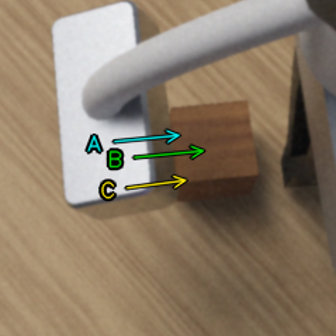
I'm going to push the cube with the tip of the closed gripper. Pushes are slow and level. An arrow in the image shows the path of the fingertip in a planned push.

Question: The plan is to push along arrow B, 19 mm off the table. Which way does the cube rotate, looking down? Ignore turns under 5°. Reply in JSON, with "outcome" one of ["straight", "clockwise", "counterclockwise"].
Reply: {"outcome": "straight"}
